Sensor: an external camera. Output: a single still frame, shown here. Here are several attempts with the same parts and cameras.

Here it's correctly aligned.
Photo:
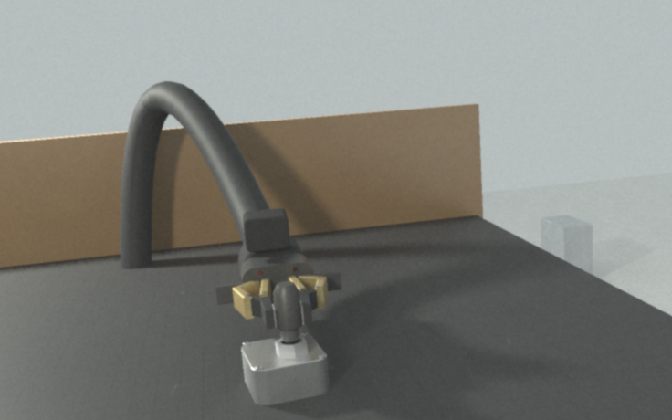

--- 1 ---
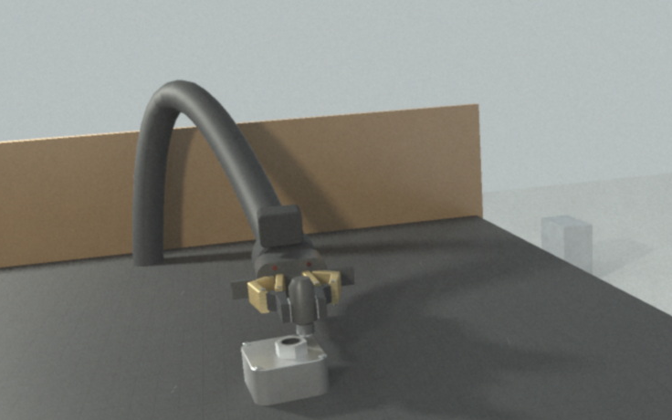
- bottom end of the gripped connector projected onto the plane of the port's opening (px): (306, 336)
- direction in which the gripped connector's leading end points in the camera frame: [0.07, 0.98, 0.20]

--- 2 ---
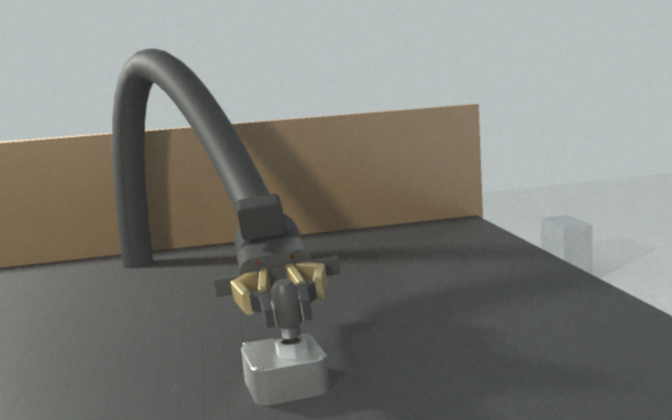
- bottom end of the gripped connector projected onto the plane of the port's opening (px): (292, 340)
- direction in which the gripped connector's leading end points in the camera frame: [0.12, 0.94, 0.31]

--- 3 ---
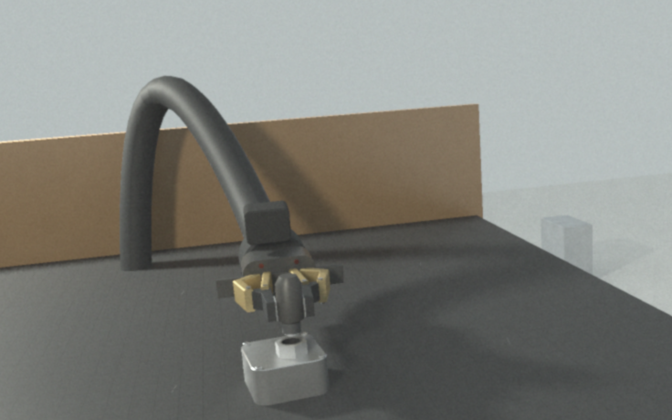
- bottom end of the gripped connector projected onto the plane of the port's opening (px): (292, 345)
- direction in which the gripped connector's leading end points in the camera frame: [0.04, 0.98, 0.21]

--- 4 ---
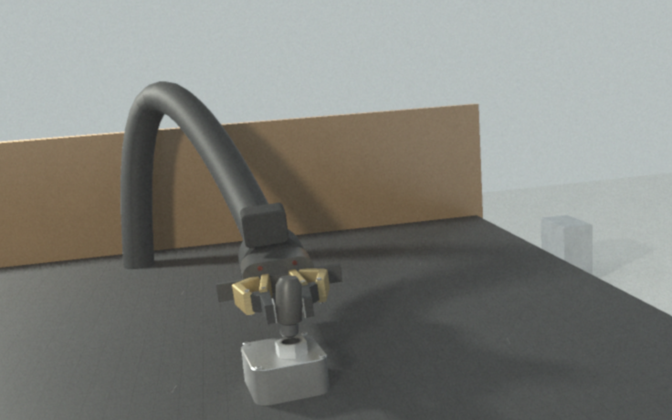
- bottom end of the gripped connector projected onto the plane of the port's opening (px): (289, 342)
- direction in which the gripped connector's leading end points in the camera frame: [-0.01, 0.98, 0.19]

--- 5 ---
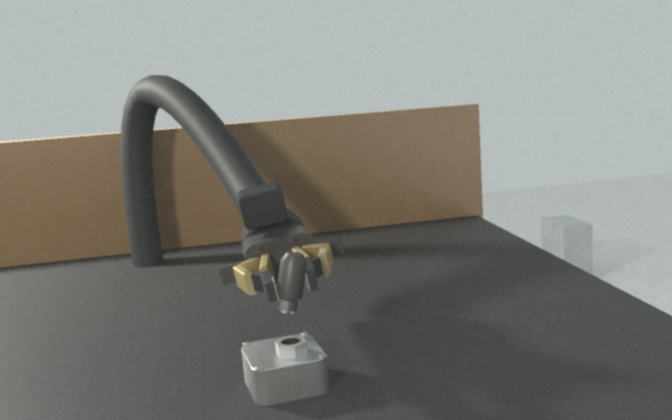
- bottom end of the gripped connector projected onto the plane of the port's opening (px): (290, 340)
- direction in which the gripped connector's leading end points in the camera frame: [-0.14, 0.98, 0.16]
